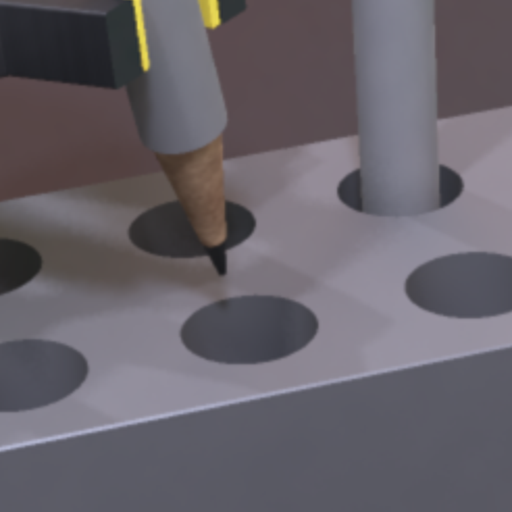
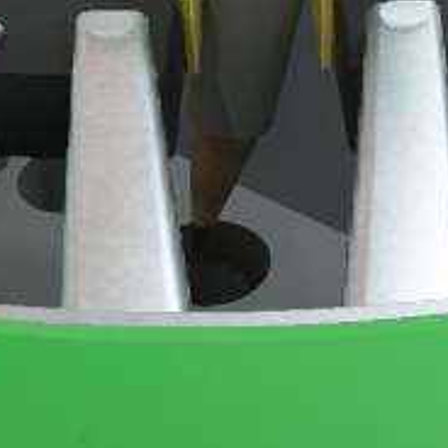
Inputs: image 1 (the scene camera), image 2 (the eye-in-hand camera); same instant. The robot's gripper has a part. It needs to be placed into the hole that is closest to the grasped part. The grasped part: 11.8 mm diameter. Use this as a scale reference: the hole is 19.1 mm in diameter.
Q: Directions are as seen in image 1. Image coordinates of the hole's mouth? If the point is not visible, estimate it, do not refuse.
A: [249, 329]

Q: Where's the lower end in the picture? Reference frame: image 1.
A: [222, 273]

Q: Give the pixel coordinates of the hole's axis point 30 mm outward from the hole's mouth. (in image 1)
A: [232, 129]

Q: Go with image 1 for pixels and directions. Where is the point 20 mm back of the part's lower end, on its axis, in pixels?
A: [191, 158]

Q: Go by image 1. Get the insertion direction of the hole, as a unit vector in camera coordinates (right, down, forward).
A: [0.08, 0.83, 0.55]

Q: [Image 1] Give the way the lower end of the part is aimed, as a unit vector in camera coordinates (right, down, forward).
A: [0.21, 0.69, 0.69]

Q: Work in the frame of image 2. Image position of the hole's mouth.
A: [208, 261]

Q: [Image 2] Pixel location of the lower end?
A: [196, 250]

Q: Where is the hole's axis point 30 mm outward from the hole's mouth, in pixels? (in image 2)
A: [193, 104]

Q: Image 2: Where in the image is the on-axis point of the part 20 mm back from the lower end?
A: [220, 144]

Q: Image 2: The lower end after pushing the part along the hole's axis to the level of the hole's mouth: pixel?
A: [200, 282]

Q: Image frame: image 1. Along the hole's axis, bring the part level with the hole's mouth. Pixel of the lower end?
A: [226, 317]

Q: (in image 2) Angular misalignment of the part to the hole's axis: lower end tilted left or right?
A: Left

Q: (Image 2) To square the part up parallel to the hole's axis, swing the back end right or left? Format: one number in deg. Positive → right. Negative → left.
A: -13.2

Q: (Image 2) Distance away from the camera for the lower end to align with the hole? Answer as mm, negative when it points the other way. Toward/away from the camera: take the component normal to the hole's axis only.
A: 5

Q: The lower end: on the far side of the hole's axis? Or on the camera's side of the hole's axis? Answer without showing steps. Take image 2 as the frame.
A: Camera's side

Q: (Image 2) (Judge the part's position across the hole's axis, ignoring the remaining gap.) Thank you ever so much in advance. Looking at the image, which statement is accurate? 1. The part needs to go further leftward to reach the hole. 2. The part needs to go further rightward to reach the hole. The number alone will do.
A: 2

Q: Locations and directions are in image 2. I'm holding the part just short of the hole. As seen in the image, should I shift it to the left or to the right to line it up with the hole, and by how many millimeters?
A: To the right, 2 mm

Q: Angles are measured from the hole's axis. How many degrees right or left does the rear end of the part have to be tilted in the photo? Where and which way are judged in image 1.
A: 7.7° right.

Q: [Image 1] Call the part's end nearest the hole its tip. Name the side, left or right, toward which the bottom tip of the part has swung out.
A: right
